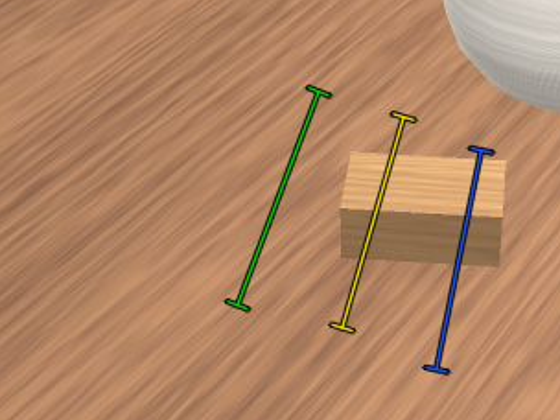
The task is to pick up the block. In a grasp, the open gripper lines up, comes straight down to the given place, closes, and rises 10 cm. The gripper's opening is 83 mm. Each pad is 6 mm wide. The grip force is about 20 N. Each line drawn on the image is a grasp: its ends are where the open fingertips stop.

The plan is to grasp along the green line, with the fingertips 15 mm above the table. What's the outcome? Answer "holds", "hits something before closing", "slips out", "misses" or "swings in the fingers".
misses
